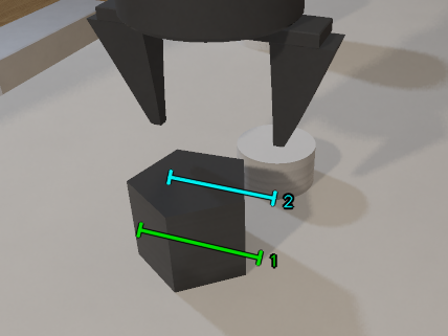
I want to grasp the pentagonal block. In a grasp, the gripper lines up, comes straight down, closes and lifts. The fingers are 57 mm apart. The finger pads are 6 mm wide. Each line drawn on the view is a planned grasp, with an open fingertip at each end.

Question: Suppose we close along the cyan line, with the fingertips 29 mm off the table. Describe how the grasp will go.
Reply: It's held firmly, and lifts cleanly.
